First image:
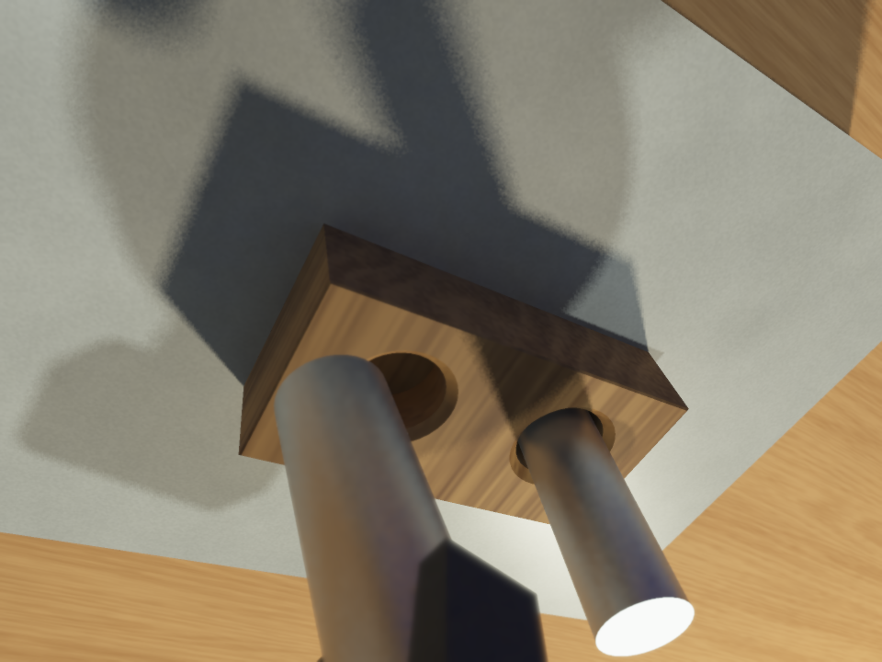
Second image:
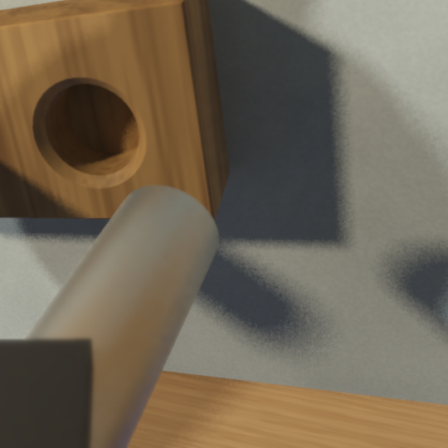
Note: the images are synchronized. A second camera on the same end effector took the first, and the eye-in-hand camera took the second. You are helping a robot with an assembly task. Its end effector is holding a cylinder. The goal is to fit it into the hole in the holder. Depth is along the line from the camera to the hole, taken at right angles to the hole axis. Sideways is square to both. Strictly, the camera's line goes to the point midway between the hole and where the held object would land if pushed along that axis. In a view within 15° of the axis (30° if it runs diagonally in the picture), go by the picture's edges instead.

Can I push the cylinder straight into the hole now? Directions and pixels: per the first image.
Not yet. Swing the cylinder's back end 8° left, pivoting on its leading end. Shift the cylinder 9.7 mm right and 16.9 mm away from the camera. Then slide it straight in.
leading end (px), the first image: [332, 400]
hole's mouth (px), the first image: [397, 400]
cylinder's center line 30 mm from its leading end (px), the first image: [389, 590]
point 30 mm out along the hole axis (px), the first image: [426, 546]
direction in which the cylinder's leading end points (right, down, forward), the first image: [-0.32, -0.57, 0.76]
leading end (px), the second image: [167, 229]
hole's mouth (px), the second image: [87, 135]
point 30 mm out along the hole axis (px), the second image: [12, 223]
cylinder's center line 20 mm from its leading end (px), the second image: [113, 322]
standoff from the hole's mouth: 16.3 mm
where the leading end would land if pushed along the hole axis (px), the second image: [189, 178]
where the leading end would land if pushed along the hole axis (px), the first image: [326, 330]
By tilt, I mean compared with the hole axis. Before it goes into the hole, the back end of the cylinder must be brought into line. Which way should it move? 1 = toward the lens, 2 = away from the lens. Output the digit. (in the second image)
1
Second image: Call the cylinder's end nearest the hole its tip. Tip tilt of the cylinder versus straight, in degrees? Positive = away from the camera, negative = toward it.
-7°
